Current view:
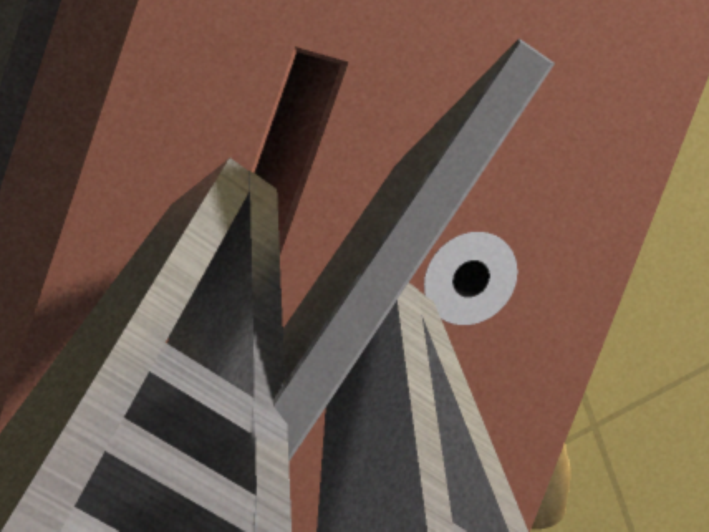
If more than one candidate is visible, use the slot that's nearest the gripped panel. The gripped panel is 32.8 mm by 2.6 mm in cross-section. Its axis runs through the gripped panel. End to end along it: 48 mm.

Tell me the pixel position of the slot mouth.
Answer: [260, 228]

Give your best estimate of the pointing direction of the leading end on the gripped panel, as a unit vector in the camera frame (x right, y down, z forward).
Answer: [-0.11, 0.24, 0.97]

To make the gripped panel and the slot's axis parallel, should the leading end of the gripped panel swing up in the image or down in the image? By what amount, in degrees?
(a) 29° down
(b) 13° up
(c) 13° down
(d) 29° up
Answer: d

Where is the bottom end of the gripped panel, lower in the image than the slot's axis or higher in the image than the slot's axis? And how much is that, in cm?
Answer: lower, 0.24 cm

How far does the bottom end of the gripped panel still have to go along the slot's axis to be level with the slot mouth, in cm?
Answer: 1.70 cm

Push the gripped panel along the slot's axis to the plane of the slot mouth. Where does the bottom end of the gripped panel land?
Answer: [252, 252]

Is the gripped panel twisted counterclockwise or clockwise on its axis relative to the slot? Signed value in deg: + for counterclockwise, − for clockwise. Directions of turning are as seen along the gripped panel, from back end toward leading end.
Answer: -20

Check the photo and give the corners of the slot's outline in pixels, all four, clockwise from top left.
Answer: [297, 52], [342, 65], [225, 396], [180, 387]

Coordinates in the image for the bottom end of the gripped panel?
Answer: [301, 327]

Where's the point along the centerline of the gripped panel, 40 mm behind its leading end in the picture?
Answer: [362, 292]
